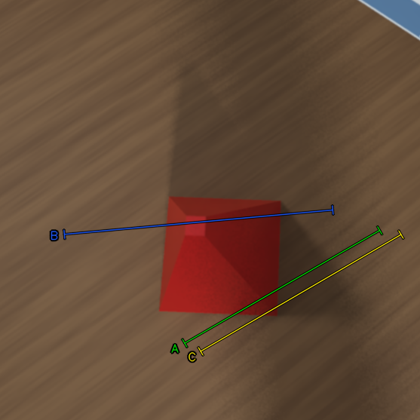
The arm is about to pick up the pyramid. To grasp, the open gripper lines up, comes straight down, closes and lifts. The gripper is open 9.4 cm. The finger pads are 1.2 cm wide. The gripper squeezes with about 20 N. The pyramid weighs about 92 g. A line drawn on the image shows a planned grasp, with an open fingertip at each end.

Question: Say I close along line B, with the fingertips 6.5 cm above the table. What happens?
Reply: It's held firmly, and lifts cleanly.
